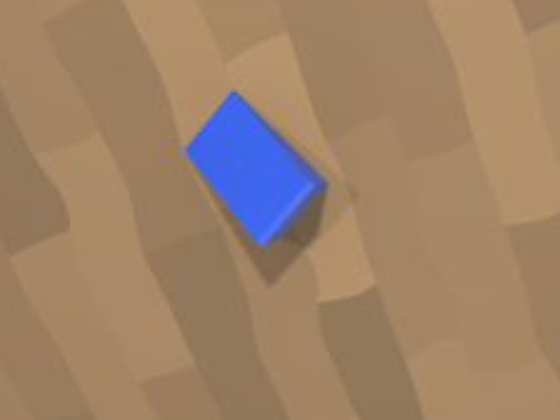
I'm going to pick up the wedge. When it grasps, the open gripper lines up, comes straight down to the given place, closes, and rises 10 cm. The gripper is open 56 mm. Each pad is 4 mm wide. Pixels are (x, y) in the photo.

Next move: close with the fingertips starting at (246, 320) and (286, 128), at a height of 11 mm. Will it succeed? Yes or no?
Yes
